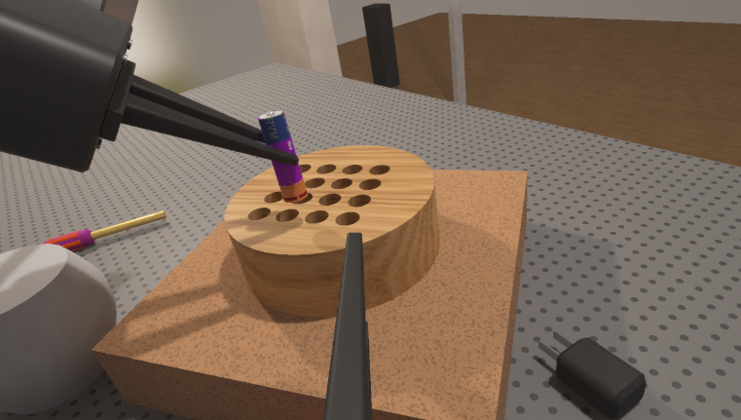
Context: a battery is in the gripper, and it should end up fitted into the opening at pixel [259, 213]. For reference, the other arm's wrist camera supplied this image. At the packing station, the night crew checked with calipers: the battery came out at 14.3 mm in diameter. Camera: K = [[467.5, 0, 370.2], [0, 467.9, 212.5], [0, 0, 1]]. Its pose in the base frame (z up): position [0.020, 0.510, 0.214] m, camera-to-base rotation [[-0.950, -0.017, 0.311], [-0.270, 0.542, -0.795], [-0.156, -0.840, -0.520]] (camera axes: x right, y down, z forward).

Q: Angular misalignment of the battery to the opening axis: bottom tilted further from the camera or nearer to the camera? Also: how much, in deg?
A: 7° nearer

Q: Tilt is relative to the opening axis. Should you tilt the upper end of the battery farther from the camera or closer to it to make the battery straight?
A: closer

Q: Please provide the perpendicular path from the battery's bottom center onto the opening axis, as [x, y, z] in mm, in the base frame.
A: [33.8, -7.6, 0.0]
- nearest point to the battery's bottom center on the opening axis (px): (251, 191)
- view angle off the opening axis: 62°
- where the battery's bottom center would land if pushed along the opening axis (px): (302, 221)

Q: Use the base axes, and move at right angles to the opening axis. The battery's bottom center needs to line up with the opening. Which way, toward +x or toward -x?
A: +x
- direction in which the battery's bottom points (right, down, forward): [0.20, 0.88, 0.42]
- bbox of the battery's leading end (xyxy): [284, 192, 307, 203]
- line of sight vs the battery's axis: 69°
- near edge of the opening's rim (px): (260, 219)
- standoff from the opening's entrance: 16.7 mm

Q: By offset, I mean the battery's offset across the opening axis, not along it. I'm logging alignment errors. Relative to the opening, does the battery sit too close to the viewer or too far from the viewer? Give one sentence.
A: It sits too close to the viewer.

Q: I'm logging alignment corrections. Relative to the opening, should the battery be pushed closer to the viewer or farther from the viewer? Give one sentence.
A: It should be pushed farther from the viewer.
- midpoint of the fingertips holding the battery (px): (293, 153)
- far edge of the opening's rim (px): (258, 208)
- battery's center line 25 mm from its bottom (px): (283, 157)
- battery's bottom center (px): (295, 197)
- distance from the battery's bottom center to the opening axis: 34.7 mm
